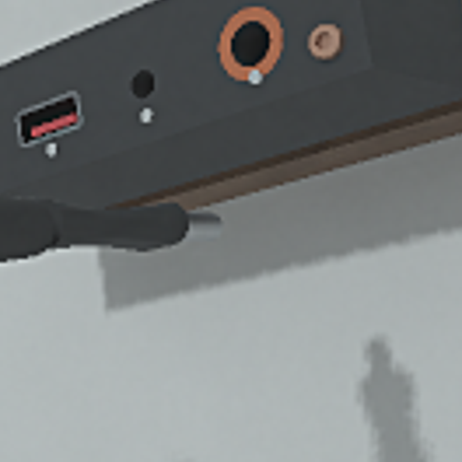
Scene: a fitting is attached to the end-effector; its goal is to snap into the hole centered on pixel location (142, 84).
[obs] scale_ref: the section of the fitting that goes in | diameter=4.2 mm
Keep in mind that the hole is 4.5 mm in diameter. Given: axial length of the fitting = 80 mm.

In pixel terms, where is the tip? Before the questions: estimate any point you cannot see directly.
[210, 226]
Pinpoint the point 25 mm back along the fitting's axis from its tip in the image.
[117, 227]
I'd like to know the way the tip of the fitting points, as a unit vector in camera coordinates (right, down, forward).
[0.67, -0.01, 0.75]
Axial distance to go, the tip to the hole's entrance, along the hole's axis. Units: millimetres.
1.6 mm
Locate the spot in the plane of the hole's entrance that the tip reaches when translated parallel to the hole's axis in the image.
[216, 227]
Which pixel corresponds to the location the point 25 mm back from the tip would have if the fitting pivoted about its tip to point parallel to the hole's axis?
[99, 217]
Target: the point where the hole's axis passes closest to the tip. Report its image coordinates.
[136, 83]
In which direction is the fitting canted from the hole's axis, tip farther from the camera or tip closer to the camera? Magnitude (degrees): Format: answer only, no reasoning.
7° farther
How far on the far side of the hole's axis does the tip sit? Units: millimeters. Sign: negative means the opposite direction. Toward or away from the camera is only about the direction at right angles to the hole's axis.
-17.4
